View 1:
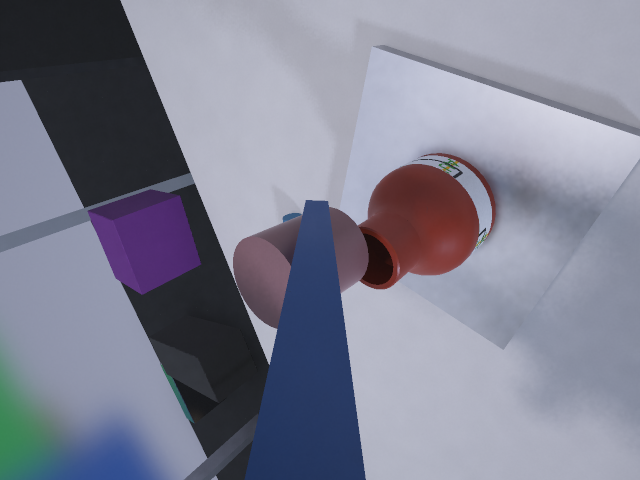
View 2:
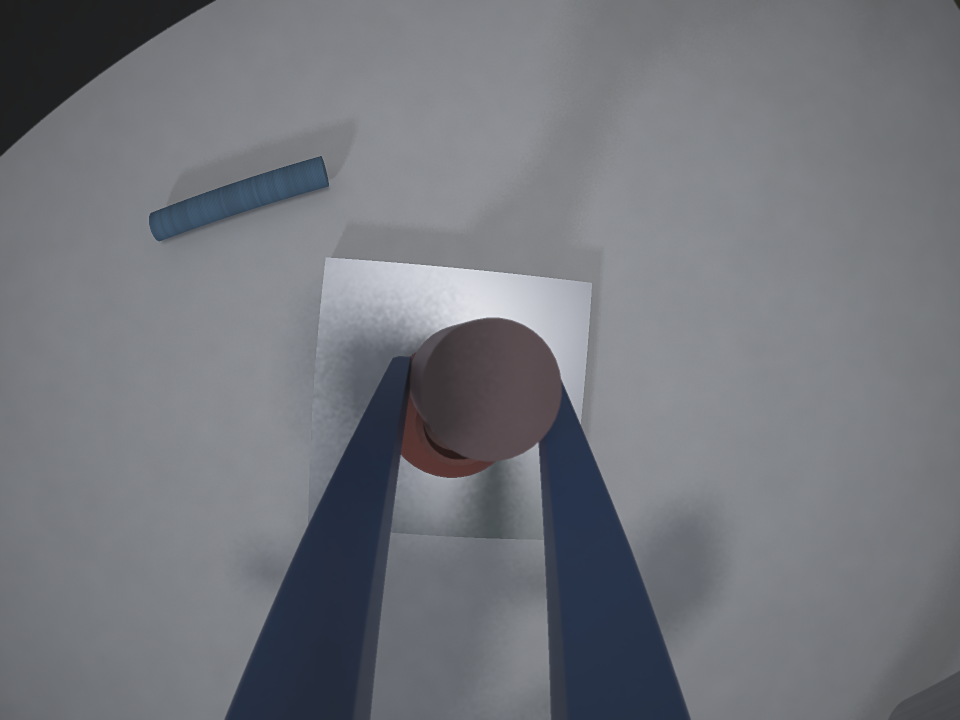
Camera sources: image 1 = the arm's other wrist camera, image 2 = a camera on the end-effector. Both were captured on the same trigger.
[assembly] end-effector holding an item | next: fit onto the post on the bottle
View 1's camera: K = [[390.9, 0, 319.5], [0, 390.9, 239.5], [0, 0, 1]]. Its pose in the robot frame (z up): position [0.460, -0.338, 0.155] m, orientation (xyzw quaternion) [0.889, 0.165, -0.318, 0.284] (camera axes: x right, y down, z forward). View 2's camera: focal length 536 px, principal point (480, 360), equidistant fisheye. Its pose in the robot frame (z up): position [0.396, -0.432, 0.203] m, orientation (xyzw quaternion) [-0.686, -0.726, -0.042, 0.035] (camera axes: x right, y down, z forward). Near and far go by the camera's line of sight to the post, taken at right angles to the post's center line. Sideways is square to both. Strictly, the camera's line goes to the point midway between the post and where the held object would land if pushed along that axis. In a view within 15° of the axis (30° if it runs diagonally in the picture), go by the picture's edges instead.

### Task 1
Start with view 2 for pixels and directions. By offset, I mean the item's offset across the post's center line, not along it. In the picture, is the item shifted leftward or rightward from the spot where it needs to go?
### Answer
It's shifted rightward.
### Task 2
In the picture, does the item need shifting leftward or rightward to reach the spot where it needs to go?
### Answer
It needs shifting leftward.
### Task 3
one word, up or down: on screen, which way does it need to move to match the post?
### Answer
down
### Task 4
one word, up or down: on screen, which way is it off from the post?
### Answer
up
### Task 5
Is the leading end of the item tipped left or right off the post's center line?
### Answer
left
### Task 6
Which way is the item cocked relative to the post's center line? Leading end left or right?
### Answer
left
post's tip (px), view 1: (368, 259)
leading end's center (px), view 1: (333, 247)
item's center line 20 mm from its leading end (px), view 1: (293, 268)
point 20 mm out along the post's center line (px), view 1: (330, 288)
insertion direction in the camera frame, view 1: [0.66, -0.40, 0.64]
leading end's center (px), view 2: (464, 380)
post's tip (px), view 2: (459, 424)
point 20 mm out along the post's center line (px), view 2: (465, 435)
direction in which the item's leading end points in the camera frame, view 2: [-0.21, -0.02, 0.98]
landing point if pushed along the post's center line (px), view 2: (463, 379)
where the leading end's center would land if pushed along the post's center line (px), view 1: (341, 241)
